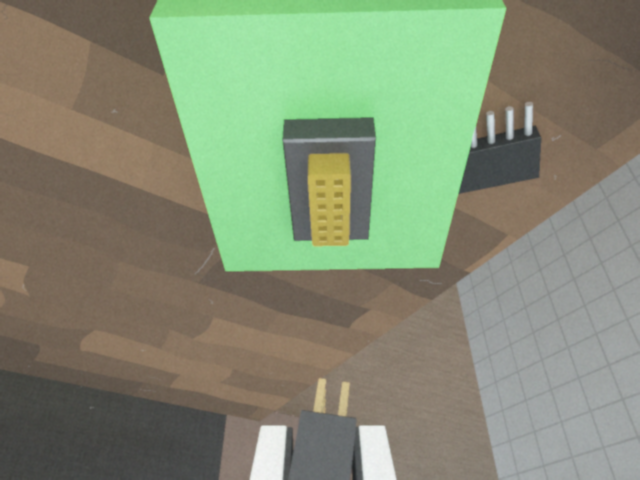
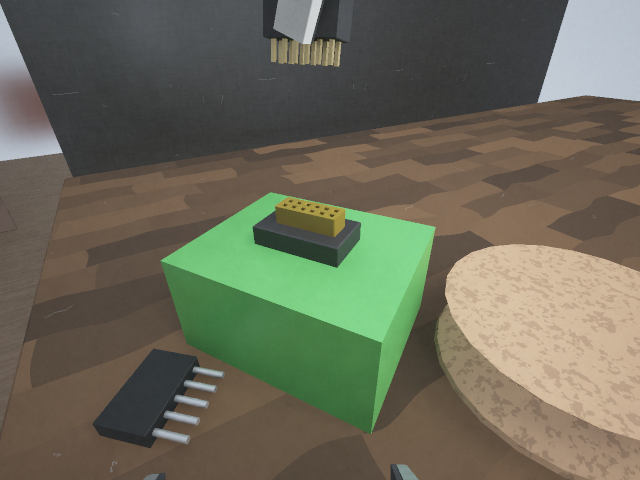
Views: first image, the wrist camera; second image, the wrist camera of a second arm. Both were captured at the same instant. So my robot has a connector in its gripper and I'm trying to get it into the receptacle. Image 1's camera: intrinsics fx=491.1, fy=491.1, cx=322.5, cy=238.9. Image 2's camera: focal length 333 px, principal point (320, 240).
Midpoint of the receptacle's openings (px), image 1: (329, 213)
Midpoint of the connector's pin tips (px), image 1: (333, 406)
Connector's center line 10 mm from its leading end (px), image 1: (326, 449)
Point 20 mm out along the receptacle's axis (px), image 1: (330, 264)
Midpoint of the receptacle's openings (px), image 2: (309, 207)
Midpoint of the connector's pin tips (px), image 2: (304, 64)
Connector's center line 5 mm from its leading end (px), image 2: (304, 49)
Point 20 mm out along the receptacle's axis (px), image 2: (308, 167)
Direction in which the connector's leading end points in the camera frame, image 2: [-0.08, 0.91, 0.41]
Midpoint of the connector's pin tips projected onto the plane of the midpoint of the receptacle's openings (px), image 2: (309, 207)
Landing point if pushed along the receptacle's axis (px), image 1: (329, 213)
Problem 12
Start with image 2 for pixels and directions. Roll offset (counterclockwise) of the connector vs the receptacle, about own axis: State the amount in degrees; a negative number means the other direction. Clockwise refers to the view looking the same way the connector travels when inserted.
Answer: -1.4
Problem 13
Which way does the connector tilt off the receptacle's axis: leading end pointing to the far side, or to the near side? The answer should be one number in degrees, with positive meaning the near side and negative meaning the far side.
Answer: 6.9
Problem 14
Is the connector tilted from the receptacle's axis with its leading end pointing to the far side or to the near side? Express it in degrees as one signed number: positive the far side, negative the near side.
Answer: -6.9
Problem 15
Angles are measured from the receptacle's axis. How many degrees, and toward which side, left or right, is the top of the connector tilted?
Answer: 5.7 degrees, right
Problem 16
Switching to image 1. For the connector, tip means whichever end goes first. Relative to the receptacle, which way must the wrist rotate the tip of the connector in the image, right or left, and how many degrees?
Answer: Left, 8.8 degrees
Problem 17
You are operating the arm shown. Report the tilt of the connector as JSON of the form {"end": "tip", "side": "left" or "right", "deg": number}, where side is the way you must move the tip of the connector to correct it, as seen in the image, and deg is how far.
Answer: {"end": "tip", "side": "left", "deg": 8.8}
